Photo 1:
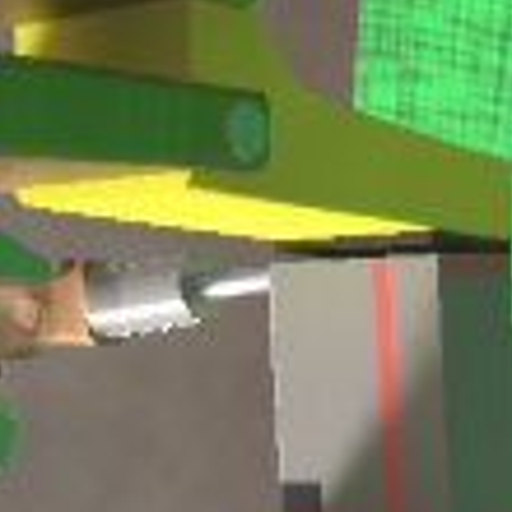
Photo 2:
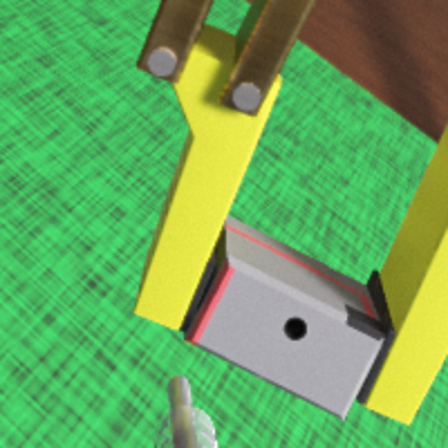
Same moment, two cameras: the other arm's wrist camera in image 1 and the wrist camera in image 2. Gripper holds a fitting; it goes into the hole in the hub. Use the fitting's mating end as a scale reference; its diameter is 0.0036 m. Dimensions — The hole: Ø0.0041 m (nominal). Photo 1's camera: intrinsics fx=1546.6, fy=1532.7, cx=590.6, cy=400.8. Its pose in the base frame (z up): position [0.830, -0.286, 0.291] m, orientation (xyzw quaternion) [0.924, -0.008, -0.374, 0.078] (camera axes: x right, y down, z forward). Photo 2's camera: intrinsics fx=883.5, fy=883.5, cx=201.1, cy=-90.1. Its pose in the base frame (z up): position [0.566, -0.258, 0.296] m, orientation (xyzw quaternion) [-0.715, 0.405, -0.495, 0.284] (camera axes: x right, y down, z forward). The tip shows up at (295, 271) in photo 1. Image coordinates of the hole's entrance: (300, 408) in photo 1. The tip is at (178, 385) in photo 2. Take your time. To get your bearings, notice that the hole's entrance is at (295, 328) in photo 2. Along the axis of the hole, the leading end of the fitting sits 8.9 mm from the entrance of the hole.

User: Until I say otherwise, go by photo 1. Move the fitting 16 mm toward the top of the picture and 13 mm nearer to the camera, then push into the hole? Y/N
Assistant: No. That move goes the wrong way. Tilt the fitting's tail end 6° toward the top of the picture and 2° further from the camera, pivoting on its tip. Shift the fitting 16 mm toward the bottom of the picture and 13 mm nearer to the camera. Then guide it straight in.
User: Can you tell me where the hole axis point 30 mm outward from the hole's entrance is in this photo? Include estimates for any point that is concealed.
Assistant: (87, 410)
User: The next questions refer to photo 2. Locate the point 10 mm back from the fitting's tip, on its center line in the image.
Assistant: (182, 422)
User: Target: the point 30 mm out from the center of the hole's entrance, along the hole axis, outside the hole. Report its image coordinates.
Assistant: (316, 433)
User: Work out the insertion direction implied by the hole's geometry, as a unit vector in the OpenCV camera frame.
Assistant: [0.01, 0.00, 1.00]
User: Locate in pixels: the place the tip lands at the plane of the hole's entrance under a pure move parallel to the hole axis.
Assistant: (179, 357)
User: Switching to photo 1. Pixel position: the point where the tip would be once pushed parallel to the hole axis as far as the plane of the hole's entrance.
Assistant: (359, 268)
